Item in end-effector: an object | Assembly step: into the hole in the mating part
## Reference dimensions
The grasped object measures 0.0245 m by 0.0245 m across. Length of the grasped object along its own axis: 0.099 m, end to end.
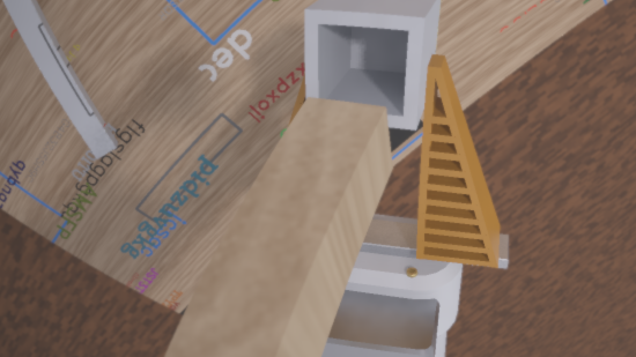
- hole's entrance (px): x=361, y=70
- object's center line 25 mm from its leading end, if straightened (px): x=326, y=177

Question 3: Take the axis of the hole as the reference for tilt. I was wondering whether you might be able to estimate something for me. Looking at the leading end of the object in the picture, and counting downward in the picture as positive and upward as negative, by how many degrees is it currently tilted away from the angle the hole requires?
-14°
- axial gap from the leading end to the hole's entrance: 11 mm
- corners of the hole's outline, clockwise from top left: x=318, y=23, x=408, y=30, x=403, y=116, x=319, y=108
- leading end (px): x=351, y=133
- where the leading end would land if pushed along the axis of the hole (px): x=360, y=117

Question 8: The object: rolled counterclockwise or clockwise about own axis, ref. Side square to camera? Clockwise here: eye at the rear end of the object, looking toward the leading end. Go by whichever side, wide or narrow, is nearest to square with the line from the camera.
counterclockwise

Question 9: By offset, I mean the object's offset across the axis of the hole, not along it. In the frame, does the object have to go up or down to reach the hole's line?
It has to go up in the frame.

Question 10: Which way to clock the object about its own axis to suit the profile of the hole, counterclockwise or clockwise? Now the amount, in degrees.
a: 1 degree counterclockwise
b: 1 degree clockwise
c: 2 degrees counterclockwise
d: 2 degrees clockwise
d
